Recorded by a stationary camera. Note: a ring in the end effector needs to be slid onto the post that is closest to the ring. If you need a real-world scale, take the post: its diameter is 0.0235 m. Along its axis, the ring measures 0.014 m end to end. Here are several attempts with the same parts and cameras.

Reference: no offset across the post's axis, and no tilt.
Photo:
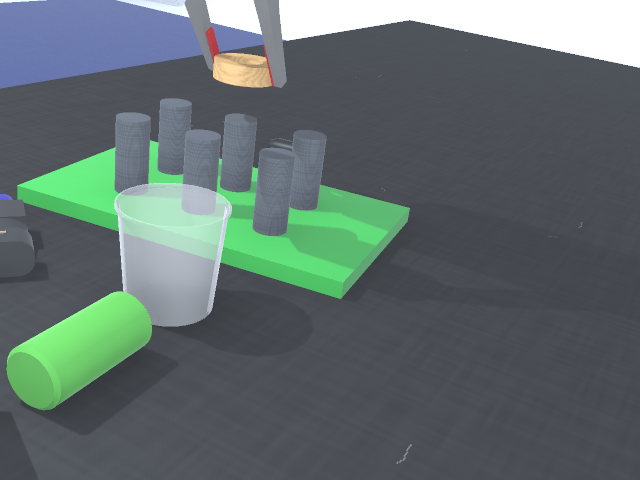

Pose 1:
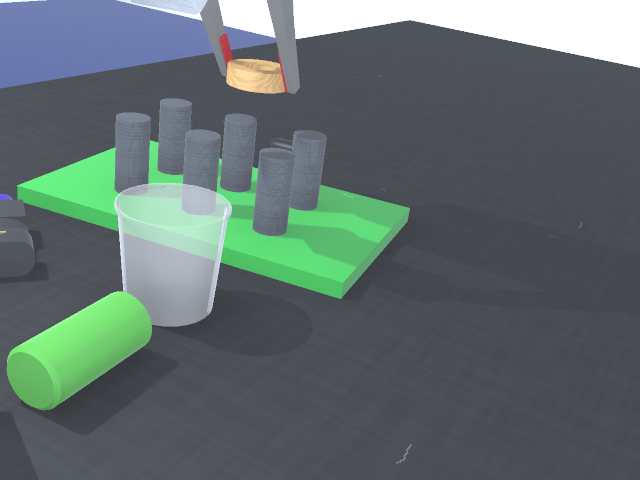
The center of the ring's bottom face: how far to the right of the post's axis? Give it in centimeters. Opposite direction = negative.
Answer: +0.98

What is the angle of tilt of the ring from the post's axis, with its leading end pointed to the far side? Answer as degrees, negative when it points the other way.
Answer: 0

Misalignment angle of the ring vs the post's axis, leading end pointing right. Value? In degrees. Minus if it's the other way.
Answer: 0
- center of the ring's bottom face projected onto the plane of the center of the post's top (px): [254, 119]
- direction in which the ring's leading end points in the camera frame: [-0.13, 0.90, 0.41]
